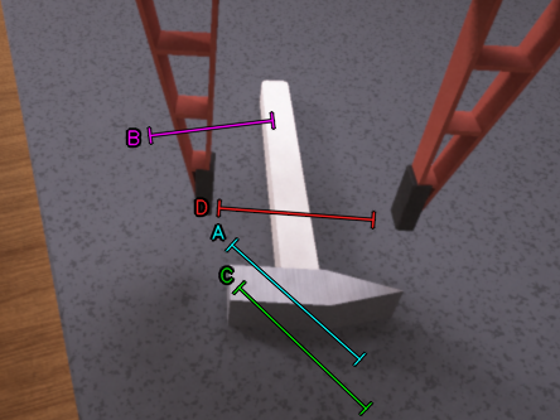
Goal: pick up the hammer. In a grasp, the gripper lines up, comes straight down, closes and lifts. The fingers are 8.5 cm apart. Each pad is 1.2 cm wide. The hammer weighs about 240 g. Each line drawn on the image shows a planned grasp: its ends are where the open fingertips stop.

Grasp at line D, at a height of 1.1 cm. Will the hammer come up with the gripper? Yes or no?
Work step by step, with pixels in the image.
Open fingertips: (219, 208) and (373, 219)
Way in: clear.
The fingers overlap it by 0.4 cm from their tips.
Width at the pads: 1.7 cm
Once gripped, the pads press on it head-on.
Weight: about 240 g
Center of mass: (293, 277), 4.4 cm horizontally from the middle of where it's gripped
The pads can hold that.
Answer: Yes
